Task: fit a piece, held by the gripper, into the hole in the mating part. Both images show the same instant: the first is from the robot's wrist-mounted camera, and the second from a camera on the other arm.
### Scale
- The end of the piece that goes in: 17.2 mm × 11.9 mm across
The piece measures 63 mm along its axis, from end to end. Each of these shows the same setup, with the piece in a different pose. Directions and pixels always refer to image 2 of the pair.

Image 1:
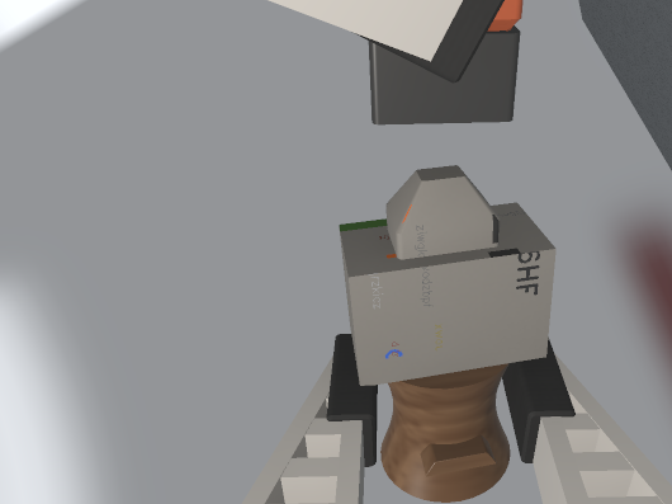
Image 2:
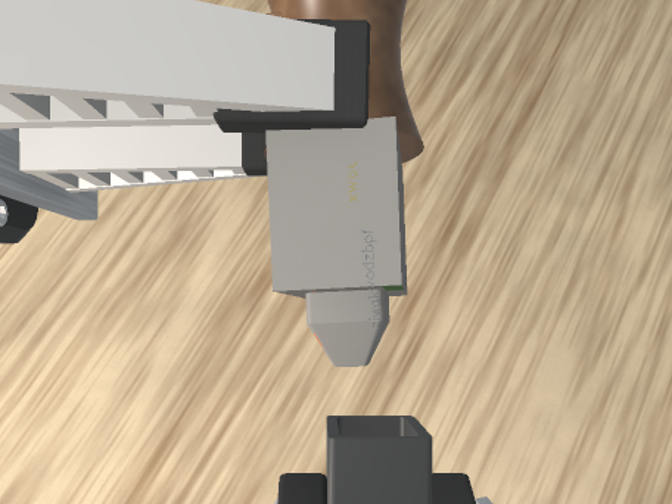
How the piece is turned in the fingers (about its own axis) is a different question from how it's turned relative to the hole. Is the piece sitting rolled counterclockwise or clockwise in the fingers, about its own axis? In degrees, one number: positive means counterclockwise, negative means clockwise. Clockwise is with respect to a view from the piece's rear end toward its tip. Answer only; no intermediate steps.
-9
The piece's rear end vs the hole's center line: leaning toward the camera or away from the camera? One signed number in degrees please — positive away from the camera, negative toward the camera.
2
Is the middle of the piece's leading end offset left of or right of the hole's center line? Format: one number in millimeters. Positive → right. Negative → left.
-4

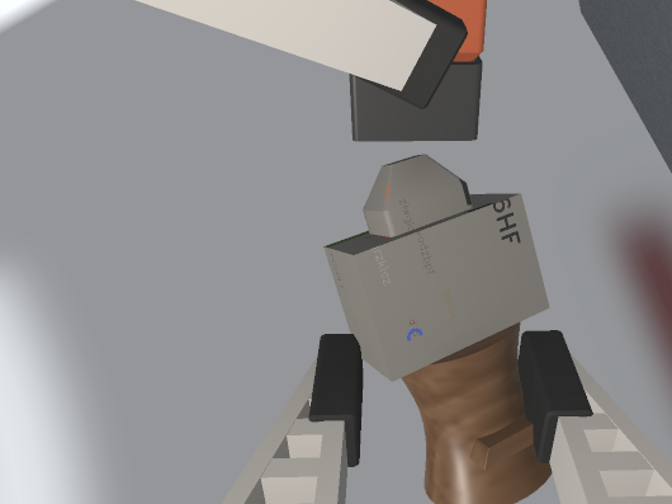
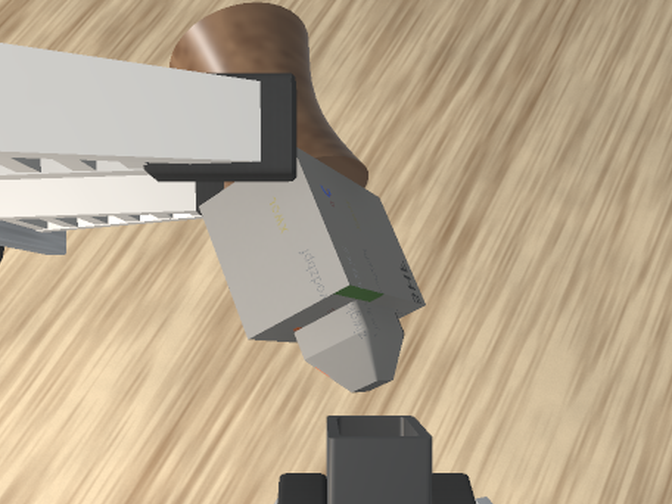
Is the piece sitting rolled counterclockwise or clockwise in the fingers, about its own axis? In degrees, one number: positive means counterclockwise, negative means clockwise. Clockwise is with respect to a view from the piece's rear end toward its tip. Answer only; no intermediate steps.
-23
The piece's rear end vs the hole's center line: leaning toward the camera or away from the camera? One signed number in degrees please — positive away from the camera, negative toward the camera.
14
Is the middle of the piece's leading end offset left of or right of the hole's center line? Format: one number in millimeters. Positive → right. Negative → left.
0
